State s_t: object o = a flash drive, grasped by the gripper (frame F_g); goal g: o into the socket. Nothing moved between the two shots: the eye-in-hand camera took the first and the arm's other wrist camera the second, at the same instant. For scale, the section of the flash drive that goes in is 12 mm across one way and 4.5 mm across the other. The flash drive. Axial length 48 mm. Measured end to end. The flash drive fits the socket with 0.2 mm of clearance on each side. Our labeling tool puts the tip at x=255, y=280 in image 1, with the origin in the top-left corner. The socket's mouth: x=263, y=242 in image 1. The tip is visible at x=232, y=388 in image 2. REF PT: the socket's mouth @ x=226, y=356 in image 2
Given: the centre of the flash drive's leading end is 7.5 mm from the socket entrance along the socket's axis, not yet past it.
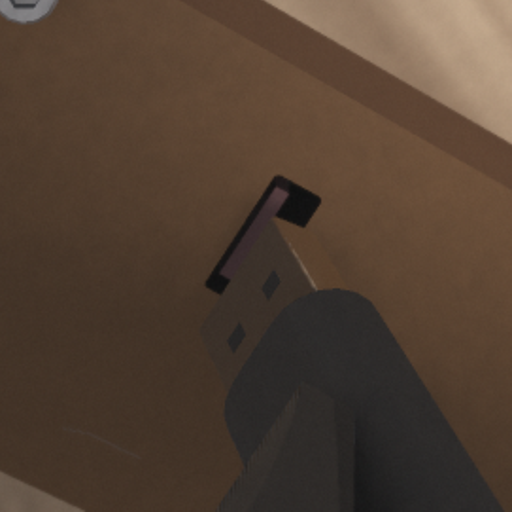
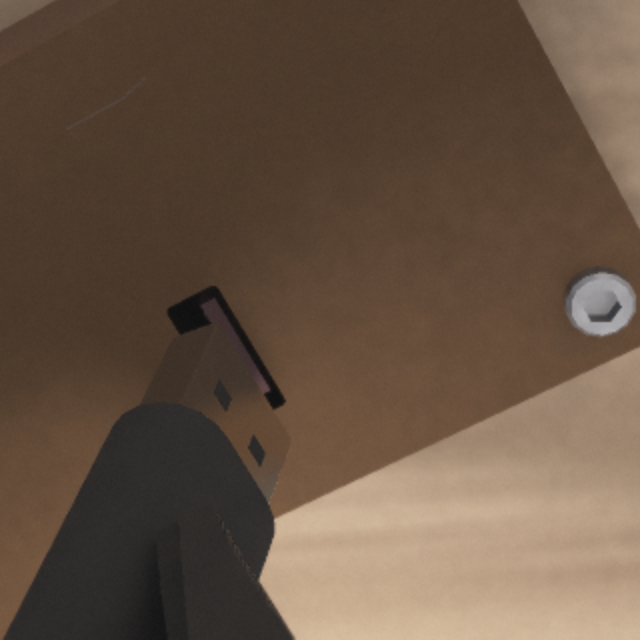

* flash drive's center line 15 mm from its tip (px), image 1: x=313, y=389
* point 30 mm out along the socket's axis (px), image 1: x=280, y=424
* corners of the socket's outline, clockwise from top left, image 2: x=164, y=309, x=215, y=283, x=287, y=403, x=236, y=428
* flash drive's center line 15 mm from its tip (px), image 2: x=182, y=507
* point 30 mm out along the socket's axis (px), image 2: x=228, y=551
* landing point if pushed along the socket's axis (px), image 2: x=232, y=348
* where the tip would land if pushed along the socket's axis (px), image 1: x=252, y=242

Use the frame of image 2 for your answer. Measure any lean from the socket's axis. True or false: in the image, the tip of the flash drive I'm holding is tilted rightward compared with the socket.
True

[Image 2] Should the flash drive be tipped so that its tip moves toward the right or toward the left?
Its tip should move toward the left.

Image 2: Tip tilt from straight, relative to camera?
9.1° toward the camera.

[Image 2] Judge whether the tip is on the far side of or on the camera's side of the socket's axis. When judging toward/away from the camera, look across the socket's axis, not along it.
camera's side

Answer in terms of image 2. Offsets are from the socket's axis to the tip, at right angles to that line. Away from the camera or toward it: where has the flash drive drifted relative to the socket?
Toward it

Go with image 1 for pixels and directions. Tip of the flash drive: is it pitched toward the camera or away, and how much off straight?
Toward, 9.6°
